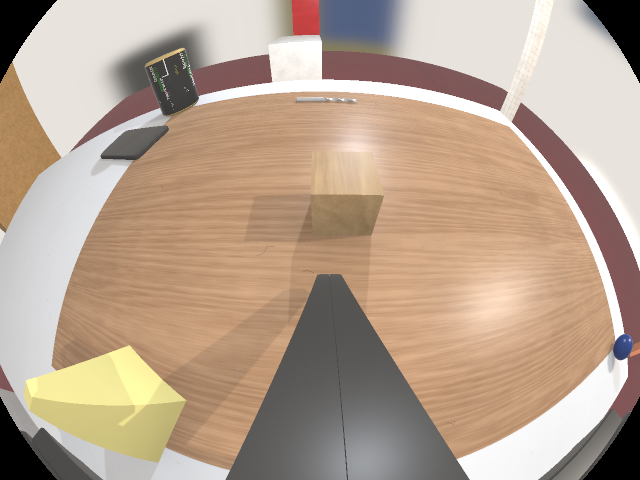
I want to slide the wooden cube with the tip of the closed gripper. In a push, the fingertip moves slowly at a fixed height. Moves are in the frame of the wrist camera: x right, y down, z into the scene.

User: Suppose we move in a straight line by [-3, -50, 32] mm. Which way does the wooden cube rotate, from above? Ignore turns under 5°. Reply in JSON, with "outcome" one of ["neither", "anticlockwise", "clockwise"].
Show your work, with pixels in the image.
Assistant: The push goes from [329, 276] to [322, 193].
In the image, it goes mostly up.
The center of mass is at [342, 193]. Projected to the push's height, it's at [342, 198].
The push's line passes left of the center of mass.
Pushing up, left of the center of mass, turns it clockwise.
Answer: {"outcome": "clockwise"}

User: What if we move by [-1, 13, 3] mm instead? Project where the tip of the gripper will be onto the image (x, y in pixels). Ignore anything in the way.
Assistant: [326, 299]
